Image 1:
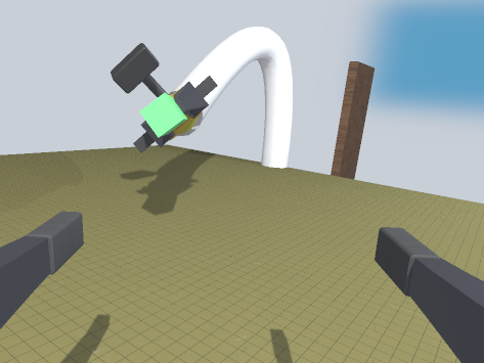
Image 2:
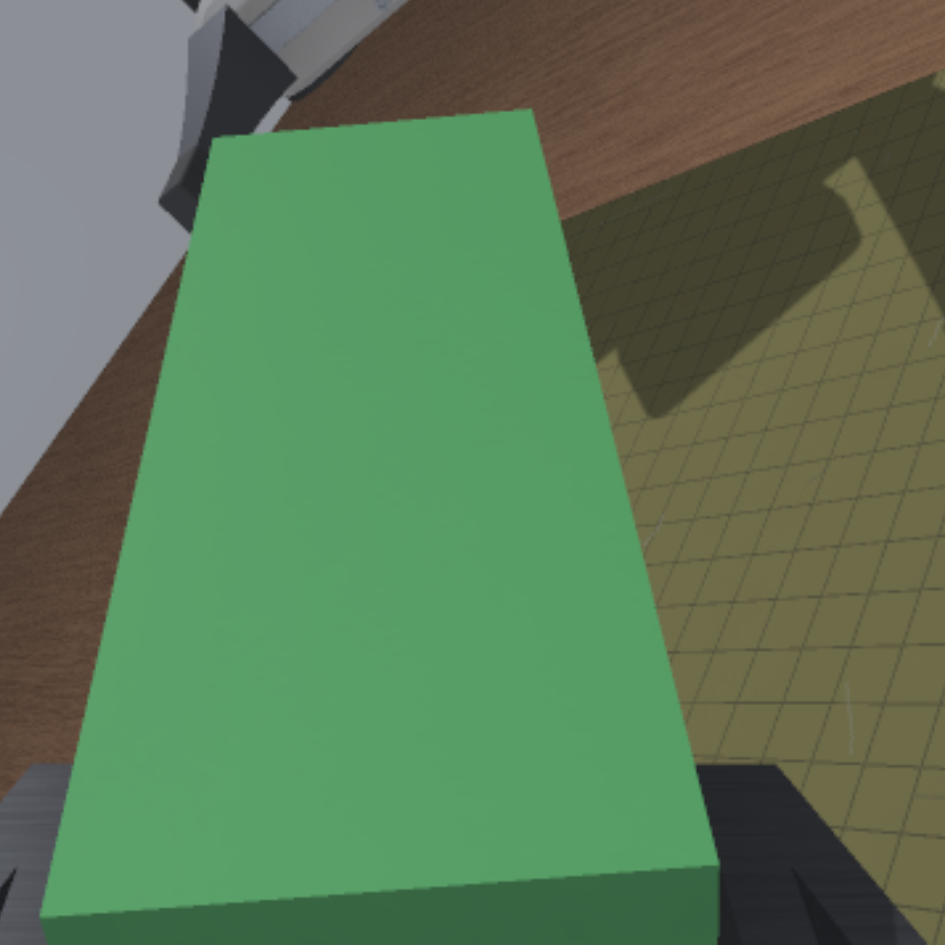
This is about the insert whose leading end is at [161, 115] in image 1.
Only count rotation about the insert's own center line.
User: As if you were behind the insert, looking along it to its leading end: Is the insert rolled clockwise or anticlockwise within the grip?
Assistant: Anticlockwise
